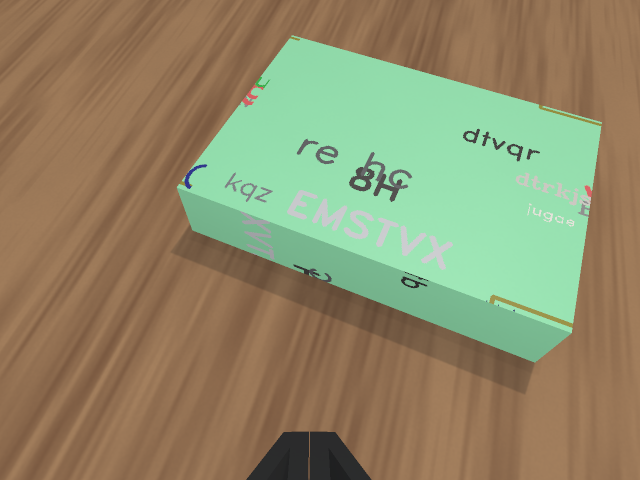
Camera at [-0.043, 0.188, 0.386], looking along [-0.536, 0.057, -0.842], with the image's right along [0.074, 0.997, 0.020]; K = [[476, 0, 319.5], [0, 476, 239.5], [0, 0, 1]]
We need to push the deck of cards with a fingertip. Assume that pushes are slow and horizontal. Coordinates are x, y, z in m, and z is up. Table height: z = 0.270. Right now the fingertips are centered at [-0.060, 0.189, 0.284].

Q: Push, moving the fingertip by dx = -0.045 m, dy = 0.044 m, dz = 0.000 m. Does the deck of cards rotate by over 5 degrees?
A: Yes.

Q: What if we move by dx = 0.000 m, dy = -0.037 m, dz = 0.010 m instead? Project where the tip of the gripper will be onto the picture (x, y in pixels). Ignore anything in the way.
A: [98, 449]

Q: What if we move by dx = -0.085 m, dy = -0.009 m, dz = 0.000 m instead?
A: [260, 137]

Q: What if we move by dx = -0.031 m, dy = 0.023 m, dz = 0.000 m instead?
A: [396, 296]
